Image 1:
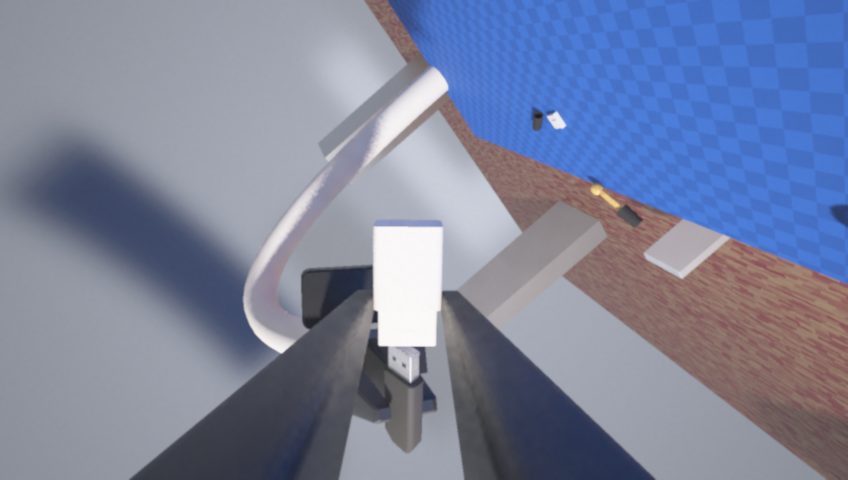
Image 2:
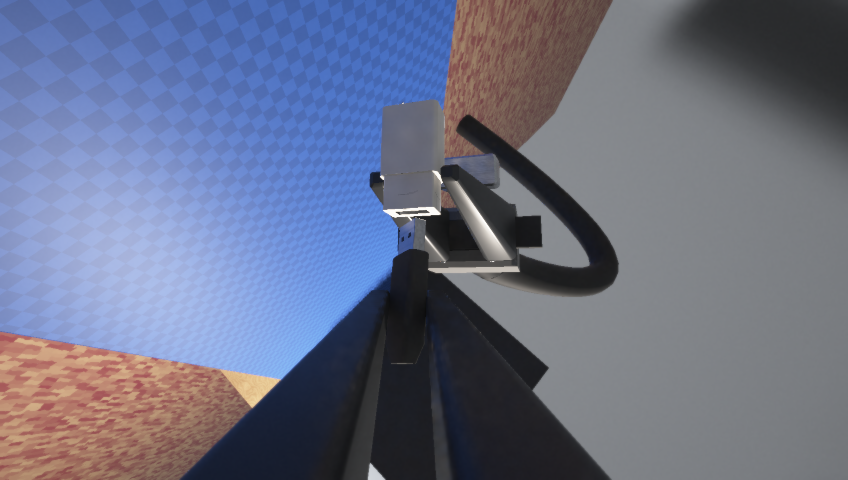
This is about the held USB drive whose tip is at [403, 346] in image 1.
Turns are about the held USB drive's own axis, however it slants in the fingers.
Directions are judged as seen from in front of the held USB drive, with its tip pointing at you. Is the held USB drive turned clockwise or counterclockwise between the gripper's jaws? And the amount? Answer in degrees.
Counterclockwise, 28°
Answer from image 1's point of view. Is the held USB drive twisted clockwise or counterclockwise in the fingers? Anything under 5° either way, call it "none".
Counterclockwise
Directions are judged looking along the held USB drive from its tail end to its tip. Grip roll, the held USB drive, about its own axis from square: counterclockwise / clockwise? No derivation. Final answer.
Clockwise
